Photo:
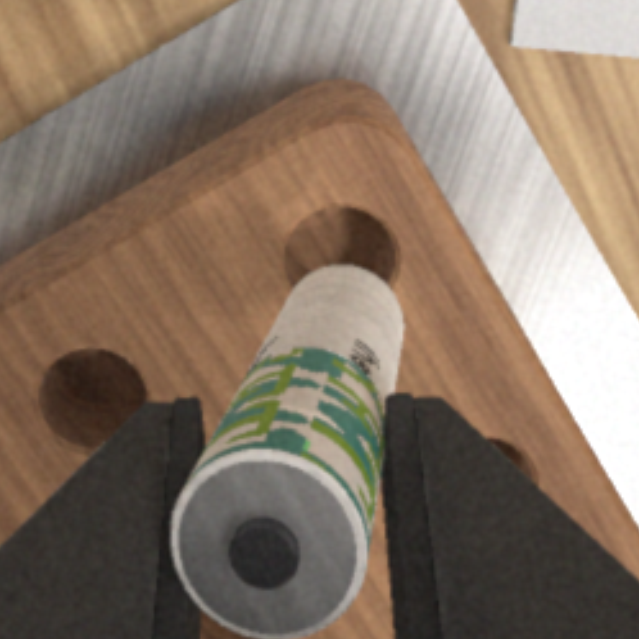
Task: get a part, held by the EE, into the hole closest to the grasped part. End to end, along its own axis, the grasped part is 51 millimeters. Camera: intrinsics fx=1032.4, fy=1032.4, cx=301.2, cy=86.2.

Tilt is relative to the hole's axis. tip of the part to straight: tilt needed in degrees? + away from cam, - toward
-7°
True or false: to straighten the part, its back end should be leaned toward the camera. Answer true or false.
false
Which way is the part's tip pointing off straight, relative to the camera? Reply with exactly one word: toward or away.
away
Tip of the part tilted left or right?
Right
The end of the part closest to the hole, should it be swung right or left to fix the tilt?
It should be swung left.
